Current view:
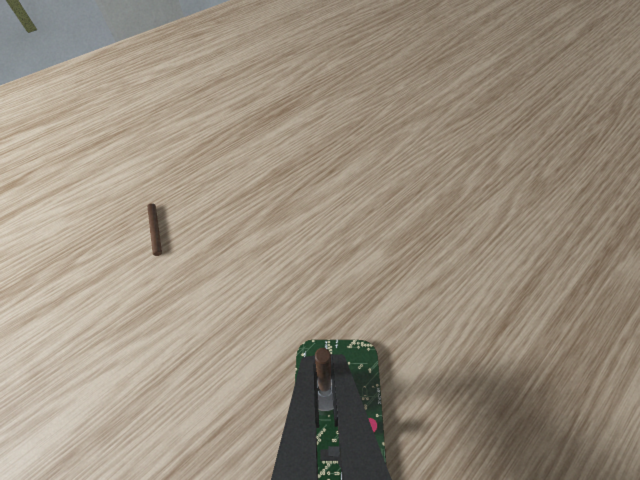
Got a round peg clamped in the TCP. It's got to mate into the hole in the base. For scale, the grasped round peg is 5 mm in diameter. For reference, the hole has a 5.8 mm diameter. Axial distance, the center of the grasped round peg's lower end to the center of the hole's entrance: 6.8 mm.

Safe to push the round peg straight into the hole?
Yes. It's lined up and straight, so push it straight in.
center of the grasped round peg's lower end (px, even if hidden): (324, 385)
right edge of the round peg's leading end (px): (329, 385)
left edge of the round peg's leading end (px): (319, 385)
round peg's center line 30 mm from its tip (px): (323, 363)
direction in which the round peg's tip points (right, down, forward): [0.02, 0.58, 0.81]
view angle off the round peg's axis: 12.4°
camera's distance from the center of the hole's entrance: 15.8 cm
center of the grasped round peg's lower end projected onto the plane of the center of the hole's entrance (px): (324, 388)
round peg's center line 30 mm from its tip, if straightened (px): (323, 363)
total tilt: 0.0°
